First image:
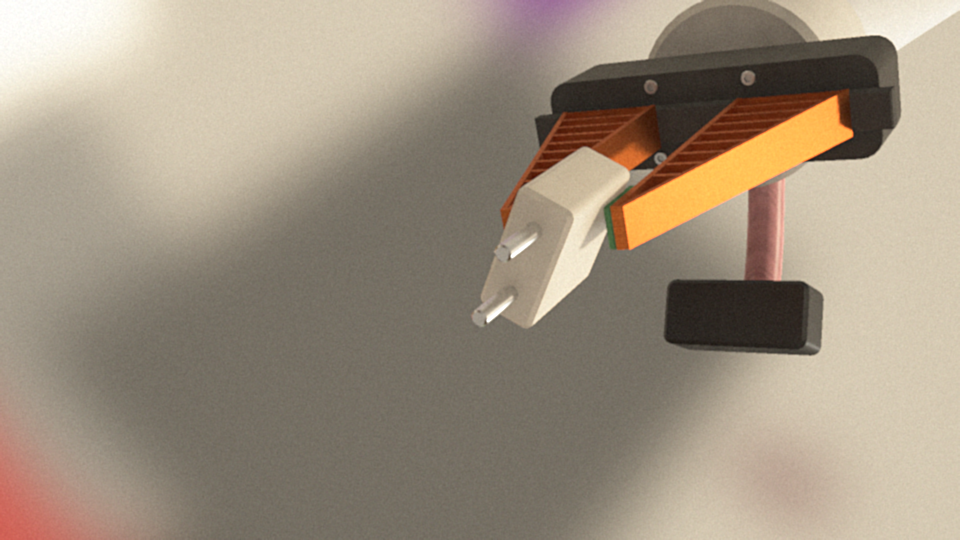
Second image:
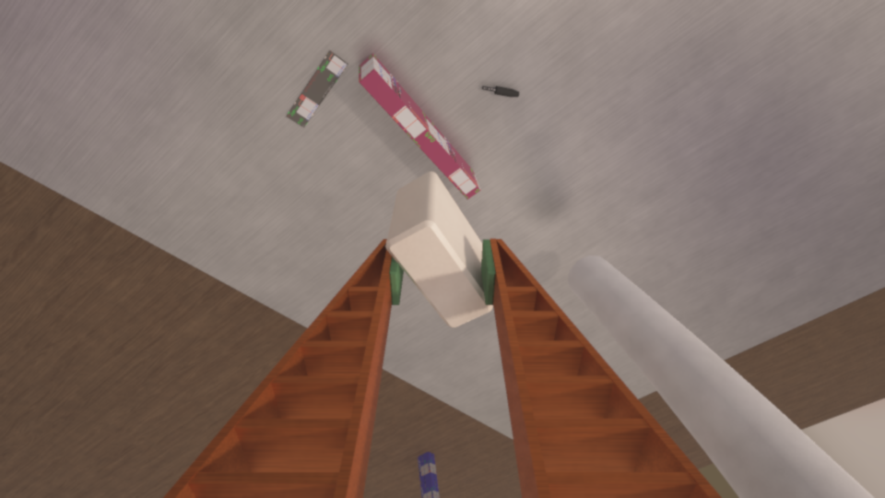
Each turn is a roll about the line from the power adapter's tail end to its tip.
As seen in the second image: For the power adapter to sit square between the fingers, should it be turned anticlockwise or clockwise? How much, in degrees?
31 degrees clockwise

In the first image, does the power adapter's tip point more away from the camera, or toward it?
Toward

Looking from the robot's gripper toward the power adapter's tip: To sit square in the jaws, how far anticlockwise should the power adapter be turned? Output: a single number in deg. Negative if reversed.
-31
